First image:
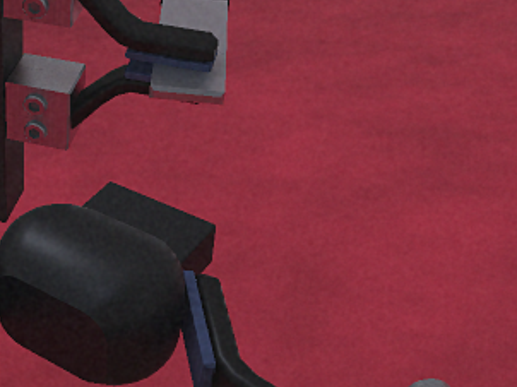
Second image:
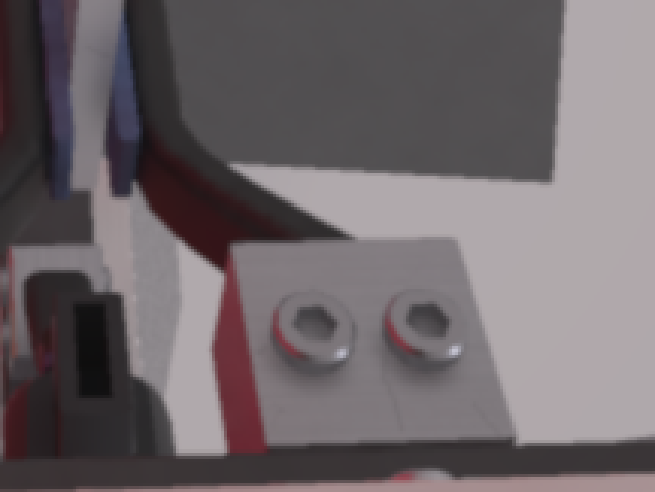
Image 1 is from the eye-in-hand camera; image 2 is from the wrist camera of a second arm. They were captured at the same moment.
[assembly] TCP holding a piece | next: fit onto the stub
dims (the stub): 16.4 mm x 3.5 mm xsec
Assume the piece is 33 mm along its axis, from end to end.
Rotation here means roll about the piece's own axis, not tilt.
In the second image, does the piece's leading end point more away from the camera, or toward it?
Toward
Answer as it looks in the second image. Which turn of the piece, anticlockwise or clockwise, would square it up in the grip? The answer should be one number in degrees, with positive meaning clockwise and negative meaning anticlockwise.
-3
